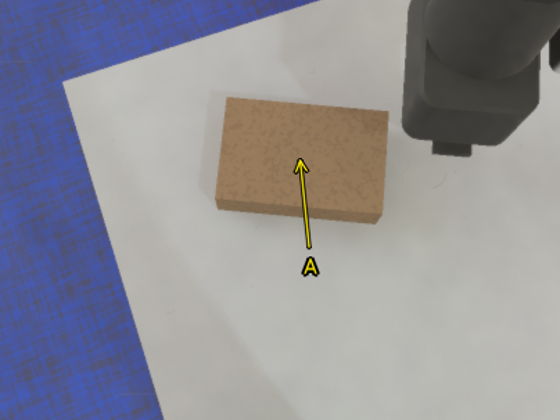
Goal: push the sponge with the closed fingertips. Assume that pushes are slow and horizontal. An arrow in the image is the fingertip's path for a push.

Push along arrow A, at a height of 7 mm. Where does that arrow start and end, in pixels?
From [309, 247] to [300, 160]

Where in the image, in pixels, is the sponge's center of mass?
[301, 161]

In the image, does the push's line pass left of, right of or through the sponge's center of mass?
Through it

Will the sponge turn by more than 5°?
No.
